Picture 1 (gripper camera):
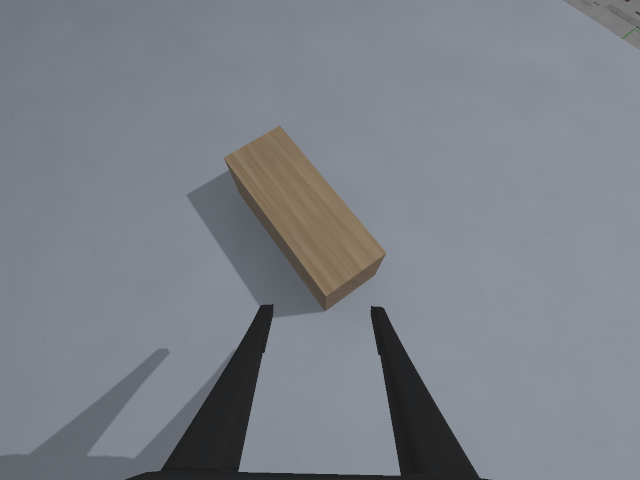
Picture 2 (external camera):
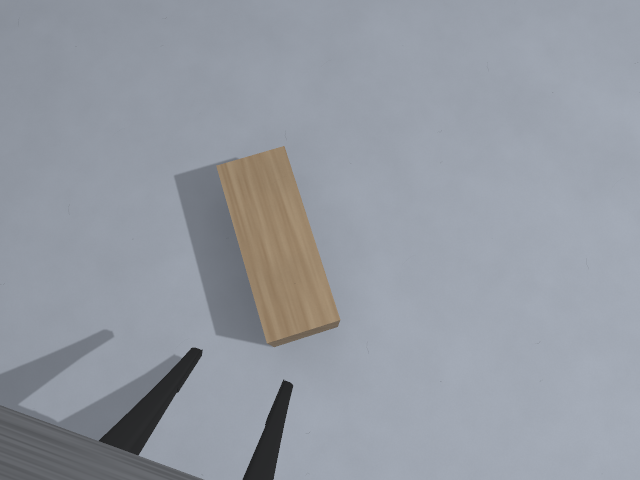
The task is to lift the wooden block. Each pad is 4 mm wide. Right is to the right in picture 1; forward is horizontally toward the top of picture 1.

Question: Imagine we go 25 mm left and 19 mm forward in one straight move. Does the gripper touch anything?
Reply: No.
